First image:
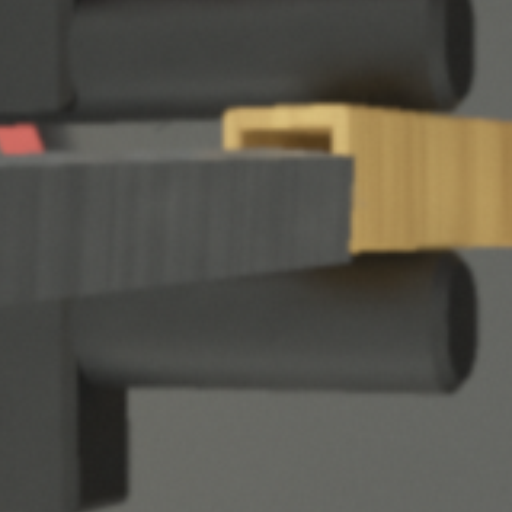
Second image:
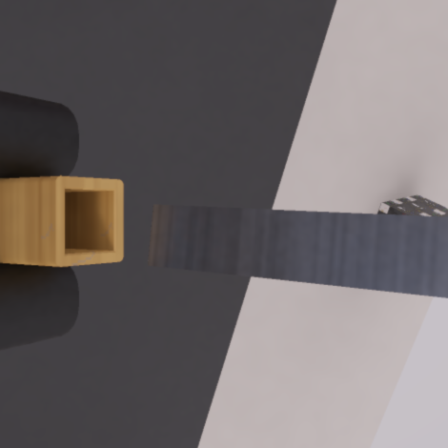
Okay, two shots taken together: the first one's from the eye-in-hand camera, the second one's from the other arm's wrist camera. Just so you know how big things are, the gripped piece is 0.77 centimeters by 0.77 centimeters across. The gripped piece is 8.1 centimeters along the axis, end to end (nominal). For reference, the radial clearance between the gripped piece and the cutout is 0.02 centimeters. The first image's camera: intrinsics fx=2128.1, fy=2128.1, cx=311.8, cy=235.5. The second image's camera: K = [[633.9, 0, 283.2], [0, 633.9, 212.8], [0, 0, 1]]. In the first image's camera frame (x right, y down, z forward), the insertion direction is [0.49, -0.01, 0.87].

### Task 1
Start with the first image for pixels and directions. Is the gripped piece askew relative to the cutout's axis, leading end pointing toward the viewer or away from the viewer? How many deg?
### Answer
away, 1°
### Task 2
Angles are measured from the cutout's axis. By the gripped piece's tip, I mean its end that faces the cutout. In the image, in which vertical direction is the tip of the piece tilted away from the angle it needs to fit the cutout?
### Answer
Up
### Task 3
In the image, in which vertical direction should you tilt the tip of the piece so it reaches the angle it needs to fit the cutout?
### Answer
Down
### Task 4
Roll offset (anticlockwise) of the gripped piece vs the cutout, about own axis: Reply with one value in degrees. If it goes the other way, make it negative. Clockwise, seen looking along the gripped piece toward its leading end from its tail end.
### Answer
-6
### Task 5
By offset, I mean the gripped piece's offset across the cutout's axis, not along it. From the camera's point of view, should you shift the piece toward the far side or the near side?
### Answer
The far side
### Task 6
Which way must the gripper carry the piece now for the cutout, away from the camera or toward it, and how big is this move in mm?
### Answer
Away from the camera, 6 mm.
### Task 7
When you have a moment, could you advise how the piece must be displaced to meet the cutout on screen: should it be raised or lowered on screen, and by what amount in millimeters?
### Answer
Raised, 2 mm
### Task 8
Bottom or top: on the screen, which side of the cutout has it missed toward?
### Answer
bottom
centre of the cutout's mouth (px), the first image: (285, 179)
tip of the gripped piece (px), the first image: (307, 204)
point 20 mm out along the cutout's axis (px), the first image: (142, 174)
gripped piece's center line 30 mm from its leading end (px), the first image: (73, 220)
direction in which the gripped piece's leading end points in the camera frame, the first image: [0.47, -0.05, 0.88]
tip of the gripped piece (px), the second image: (169, 236)
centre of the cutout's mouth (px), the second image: (91, 221)
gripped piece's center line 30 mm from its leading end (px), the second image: (383, 253)
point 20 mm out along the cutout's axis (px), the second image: (213, 222)
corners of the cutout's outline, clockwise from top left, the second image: (65, 188), (115, 190), (115, 250), (65, 254)
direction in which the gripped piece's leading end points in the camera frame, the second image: [-0.86, -0.04, 0.51]
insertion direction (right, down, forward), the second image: [-0.85, 0.00, 0.53]
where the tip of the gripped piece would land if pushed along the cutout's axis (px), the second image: (127, 235)
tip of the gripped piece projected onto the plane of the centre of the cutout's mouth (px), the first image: (357, 204)
